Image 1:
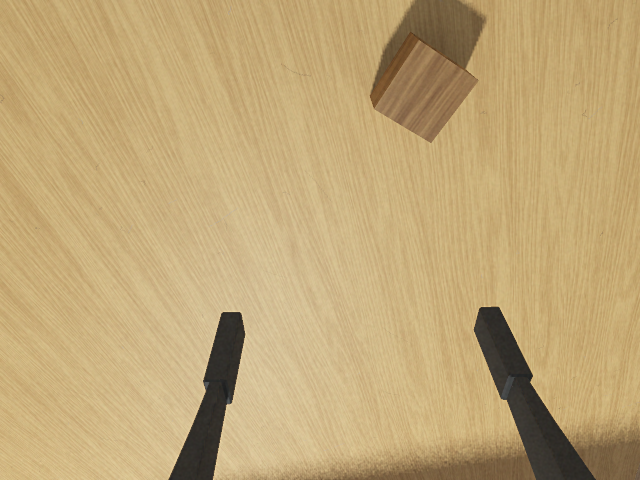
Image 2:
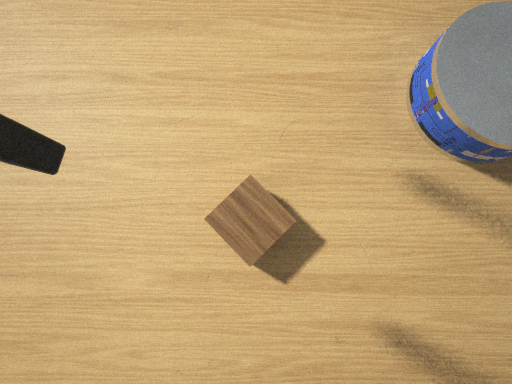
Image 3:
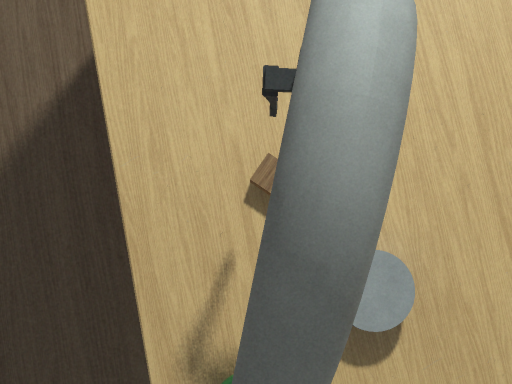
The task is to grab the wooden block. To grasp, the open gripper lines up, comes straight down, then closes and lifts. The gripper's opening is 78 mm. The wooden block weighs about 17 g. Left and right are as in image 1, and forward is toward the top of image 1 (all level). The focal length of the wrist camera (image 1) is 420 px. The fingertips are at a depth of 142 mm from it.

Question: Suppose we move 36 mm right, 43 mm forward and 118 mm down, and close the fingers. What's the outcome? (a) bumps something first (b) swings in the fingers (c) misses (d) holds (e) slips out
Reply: d

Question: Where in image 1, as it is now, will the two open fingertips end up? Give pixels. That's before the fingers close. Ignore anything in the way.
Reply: (339, 93) and (493, 88)

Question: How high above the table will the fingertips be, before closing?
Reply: 9 mm

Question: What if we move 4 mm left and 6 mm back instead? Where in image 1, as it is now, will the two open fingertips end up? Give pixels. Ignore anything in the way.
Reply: (234, 335) and (461, 331)

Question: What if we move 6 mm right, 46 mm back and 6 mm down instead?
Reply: (273, 390) and (462, 387)

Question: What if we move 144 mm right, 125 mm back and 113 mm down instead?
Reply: (482, 330) and (590, 328)

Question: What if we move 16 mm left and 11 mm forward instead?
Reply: (190, 300) and (432, 295)

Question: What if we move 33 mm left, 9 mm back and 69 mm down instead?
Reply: (199, 230) and (360, 227)

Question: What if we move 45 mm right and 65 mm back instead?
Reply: (364, 430) and (547, 427)

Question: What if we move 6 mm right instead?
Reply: (260, 323) and (492, 318)

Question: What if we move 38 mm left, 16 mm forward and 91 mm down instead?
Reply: (190, 163) and (348, 159)
